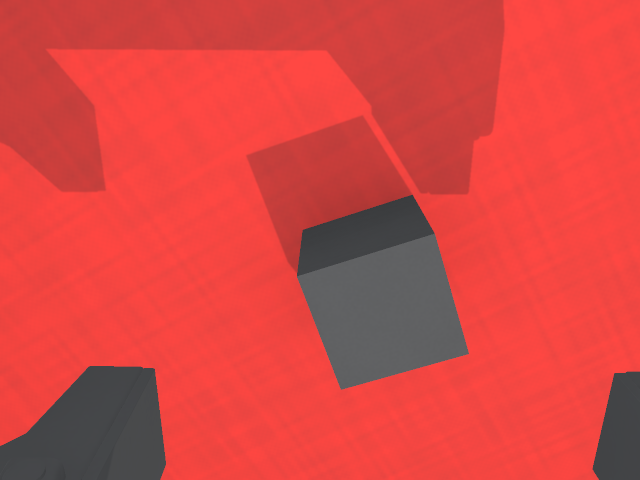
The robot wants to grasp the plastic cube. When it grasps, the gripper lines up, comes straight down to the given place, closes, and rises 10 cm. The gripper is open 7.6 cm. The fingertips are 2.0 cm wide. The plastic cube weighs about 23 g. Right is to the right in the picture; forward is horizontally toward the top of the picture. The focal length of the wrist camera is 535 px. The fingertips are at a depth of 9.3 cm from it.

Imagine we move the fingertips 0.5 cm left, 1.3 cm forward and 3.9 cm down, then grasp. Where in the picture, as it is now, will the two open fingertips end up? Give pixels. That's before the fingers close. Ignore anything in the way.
[182, 260] and [509, 262]

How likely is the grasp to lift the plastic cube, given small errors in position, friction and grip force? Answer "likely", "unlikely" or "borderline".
likely

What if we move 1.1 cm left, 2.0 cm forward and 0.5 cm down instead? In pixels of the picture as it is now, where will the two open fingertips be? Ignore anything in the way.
[93, 302] and [544, 306]
